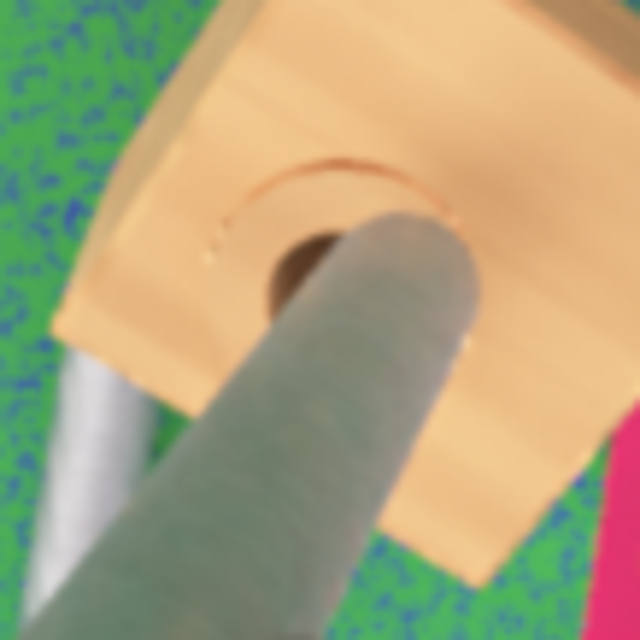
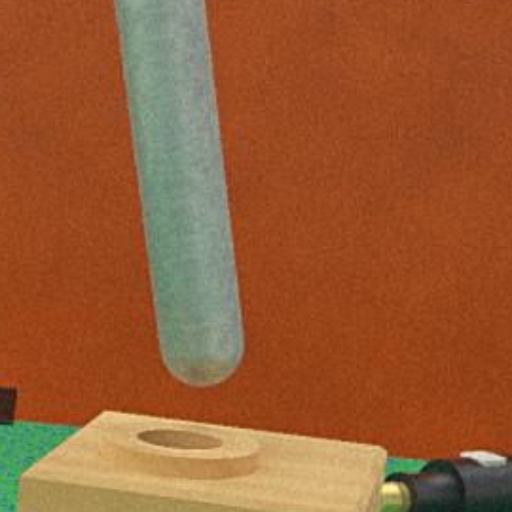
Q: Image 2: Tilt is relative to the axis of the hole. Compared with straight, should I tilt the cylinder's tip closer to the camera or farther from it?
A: Closer to the camera.

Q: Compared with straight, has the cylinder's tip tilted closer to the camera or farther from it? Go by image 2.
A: Farther from the camera.

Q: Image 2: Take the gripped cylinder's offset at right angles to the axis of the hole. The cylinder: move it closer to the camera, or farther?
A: Closer

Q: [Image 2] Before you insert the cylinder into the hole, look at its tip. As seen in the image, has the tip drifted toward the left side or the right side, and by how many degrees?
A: The right side, 13 degrees

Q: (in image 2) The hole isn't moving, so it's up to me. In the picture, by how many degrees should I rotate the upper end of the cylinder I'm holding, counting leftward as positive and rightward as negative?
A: -13°

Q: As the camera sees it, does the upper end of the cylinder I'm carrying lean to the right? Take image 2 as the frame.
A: No

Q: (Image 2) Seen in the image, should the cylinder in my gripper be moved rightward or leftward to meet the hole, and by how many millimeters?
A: Leftward, 4 mm
